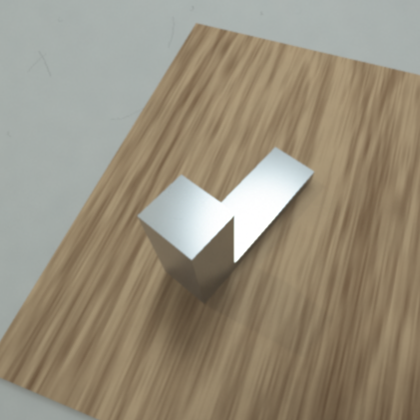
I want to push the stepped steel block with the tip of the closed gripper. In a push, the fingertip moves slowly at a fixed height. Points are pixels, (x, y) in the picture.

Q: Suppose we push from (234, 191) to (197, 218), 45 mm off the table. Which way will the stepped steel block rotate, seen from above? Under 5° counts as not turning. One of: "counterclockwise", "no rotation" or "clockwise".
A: no rotation
